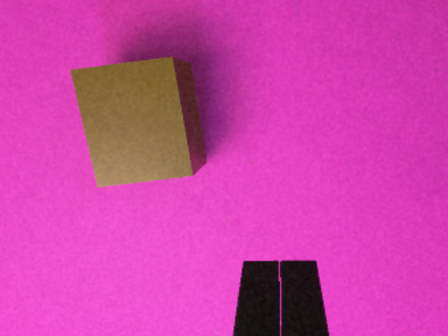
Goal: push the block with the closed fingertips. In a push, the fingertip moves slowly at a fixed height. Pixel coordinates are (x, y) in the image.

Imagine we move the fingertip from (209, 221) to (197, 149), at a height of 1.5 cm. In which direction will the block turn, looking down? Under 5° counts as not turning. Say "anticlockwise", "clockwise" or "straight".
anticlockwise
